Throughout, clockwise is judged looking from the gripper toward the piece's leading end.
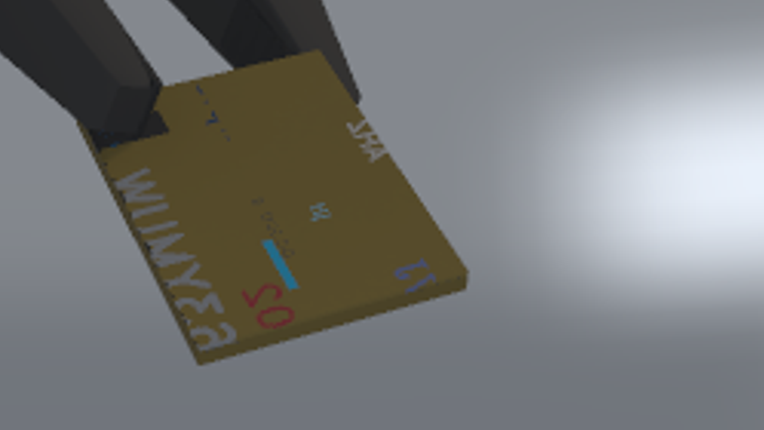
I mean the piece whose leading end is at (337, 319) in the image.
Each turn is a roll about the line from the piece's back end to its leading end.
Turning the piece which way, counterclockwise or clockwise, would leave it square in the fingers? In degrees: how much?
23.3° counterclockwise
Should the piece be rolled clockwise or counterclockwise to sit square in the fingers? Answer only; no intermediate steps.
Counterclockwise
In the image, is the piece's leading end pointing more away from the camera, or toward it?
Toward
